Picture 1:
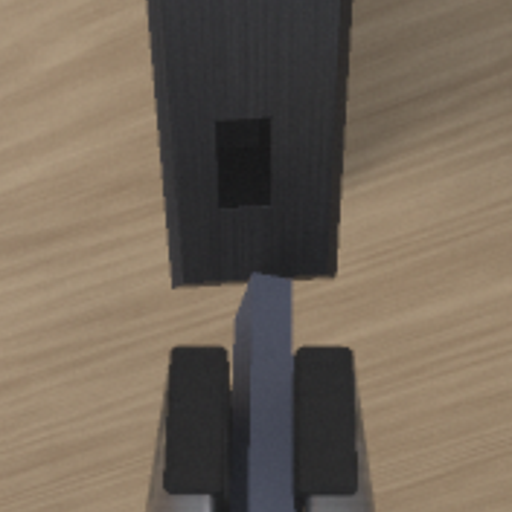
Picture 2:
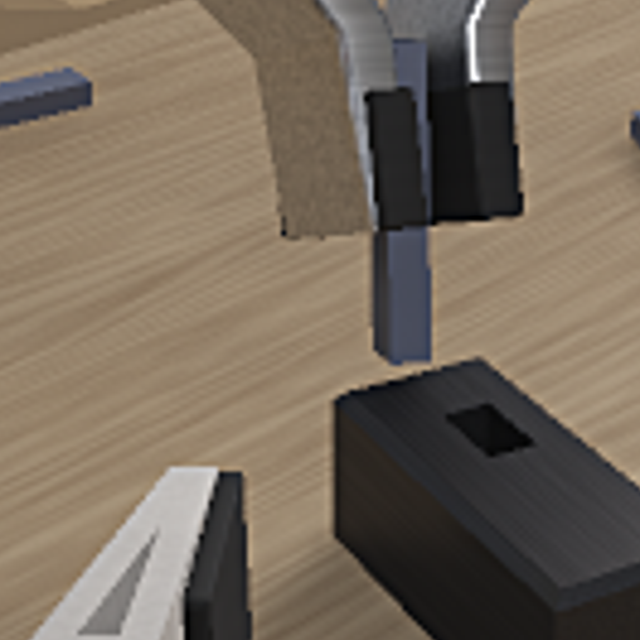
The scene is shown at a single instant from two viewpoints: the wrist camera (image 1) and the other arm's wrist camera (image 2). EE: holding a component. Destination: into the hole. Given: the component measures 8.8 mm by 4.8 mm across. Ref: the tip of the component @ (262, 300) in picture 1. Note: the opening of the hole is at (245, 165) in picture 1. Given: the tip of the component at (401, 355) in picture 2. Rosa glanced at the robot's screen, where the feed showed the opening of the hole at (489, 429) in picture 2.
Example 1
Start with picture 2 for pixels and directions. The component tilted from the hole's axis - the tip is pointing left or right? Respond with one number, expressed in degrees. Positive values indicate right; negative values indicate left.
+3
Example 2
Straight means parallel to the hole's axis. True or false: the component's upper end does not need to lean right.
false
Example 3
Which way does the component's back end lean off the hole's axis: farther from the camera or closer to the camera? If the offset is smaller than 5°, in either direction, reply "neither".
Farther
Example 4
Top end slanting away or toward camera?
away
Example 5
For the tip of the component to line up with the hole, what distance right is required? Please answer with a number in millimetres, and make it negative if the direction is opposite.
+10
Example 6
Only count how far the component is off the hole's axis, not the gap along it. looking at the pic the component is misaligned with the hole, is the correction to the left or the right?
to the right
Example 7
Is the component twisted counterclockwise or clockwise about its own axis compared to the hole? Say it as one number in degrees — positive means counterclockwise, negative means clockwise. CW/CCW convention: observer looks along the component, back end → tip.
-15
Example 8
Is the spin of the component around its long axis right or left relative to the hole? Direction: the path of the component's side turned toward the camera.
Left
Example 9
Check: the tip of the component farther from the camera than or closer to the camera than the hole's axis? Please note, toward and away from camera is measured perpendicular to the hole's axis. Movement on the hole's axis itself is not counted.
Farther
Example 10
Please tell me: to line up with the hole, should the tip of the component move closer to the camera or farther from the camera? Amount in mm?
Closer, 13 mm
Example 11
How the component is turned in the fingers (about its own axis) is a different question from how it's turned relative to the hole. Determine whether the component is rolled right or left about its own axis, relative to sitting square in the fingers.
Left
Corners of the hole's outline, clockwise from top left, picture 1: (215, 121), (272, 118), (272, 206), (219, 209)
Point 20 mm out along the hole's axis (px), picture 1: (263, 257)
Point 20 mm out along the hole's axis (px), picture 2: (497, 267)
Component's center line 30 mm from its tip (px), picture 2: (396, 98)
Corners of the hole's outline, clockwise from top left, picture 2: (442, 415), (488, 402), (537, 443), (490, 457)
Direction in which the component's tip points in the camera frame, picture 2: [0.01, 0.98, 0.19]
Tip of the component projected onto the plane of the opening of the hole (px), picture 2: (401, 366)
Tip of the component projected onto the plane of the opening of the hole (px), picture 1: (261, 293)
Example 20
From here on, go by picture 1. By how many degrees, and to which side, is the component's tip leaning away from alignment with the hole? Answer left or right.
8 degrees, right
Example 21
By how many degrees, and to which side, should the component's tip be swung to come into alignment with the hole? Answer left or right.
8 degrees, left
